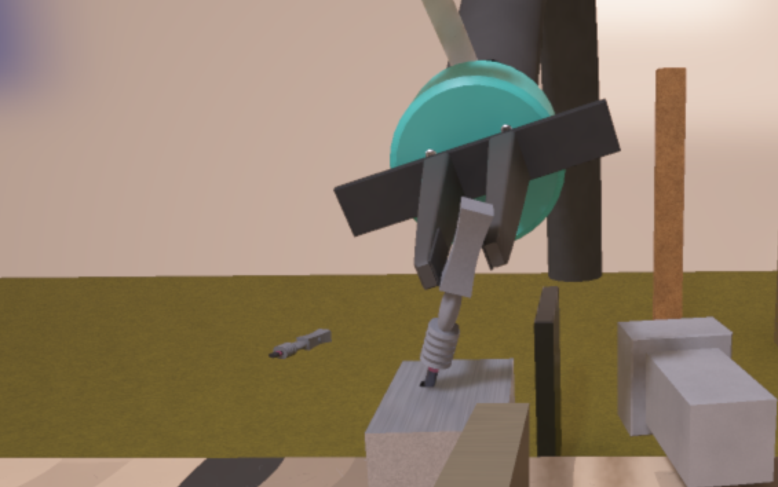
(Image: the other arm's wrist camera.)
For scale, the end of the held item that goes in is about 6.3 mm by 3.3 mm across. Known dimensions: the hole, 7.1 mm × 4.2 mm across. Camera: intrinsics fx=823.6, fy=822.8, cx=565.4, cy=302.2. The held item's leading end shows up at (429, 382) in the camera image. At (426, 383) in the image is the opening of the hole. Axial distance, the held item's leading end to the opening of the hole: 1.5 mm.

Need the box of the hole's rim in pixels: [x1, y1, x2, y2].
[419, 380, 433, 387]
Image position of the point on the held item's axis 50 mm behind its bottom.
(469, 236)
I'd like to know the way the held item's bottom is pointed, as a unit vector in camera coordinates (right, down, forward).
[-0.29, 0.89, 0.35]
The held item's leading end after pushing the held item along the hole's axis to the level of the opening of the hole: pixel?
(429, 387)
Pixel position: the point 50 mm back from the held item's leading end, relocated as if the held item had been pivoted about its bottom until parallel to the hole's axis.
(420, 224)
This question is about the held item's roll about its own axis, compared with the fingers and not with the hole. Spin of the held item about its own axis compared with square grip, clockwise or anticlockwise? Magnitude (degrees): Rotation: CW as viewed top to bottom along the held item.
Hard to tell from this view: somewhere between 4 degrees clockwise and 28 degrees anticlockwise. A closer look or another angle would help.
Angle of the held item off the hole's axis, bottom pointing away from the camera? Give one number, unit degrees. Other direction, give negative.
11
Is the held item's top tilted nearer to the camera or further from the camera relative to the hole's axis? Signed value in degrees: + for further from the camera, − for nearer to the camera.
-11
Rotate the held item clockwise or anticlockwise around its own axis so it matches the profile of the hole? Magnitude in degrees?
Hard to tell from this view: somewhere between 10 degrees clockwise and 23 degrees anticlockwise. I'd look again from closer, or from another side.
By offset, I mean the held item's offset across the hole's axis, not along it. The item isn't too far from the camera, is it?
No, it isn't.
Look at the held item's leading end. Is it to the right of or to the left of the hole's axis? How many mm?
Right, 1.0 mm
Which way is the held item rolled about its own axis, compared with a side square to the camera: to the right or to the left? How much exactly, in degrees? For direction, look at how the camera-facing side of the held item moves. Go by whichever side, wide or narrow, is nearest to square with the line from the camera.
Hard to tell from this view: probably between 19 degrees left and 13 degrees right. A closer look or another angle would help.
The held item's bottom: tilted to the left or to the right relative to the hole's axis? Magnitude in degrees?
Left, 16 degrees
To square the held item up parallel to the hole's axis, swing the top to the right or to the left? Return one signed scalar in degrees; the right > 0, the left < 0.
-16
